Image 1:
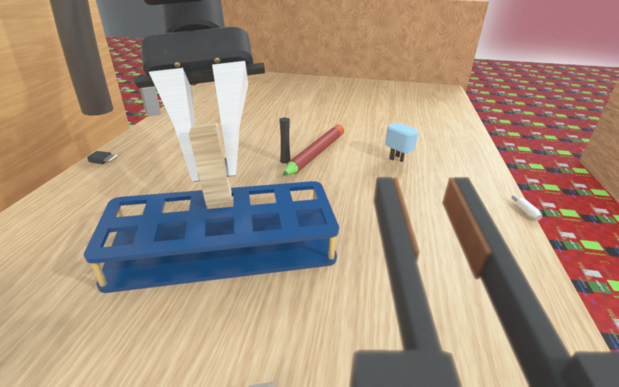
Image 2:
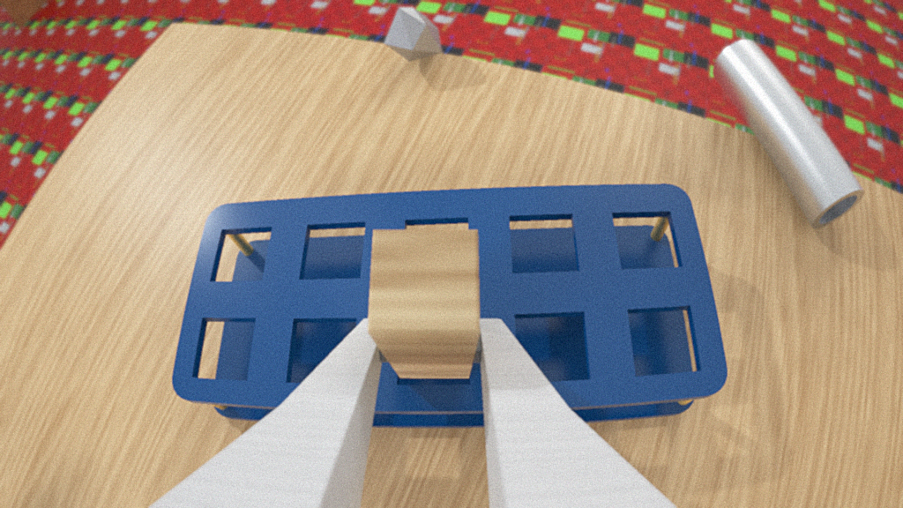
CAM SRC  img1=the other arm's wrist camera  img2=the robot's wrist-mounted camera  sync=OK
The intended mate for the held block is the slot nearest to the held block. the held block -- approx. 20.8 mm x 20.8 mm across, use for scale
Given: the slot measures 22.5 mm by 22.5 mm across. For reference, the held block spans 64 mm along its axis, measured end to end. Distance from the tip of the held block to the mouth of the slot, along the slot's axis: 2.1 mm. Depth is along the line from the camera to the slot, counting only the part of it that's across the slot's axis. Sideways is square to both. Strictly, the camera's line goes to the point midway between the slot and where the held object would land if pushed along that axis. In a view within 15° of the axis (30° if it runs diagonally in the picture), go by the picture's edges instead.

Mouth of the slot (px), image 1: (220, 200)
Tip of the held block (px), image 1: (219, 199)
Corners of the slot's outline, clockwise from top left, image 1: (207, 194), (233, 192), (233, 206), (206, 208)
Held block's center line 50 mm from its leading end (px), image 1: (207, 144)
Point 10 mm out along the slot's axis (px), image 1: (219, 190)
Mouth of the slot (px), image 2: (433, 350)
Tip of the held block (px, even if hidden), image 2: (434, 345)
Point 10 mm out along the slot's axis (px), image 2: (429, 340)
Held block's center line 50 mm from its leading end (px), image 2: (427, 300)
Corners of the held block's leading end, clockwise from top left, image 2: (403, 314), (466, 314), (466, 376), (402, 376)
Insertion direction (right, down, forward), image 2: [0.08, 0.47, 0.88]
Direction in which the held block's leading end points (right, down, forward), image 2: [0.00, 0.37, 0.93]
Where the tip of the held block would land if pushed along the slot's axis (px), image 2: (435, 347)
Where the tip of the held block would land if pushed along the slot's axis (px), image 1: (219, 200)

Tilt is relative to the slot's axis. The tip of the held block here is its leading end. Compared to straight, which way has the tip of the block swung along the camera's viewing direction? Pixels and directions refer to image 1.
Toward the camera

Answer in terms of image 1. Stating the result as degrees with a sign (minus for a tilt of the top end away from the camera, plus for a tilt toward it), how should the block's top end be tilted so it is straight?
+7°

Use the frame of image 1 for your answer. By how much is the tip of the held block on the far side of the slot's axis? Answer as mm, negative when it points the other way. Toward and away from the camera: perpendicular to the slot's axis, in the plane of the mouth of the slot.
-0.8

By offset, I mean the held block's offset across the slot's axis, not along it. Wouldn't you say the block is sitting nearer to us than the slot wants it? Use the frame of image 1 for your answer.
Yes

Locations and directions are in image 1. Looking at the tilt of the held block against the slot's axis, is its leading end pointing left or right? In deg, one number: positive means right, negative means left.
4

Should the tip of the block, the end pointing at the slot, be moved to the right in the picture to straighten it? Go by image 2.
Yes

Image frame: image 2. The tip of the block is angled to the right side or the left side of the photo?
It is angled to the left side.

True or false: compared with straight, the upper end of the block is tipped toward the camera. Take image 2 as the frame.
True
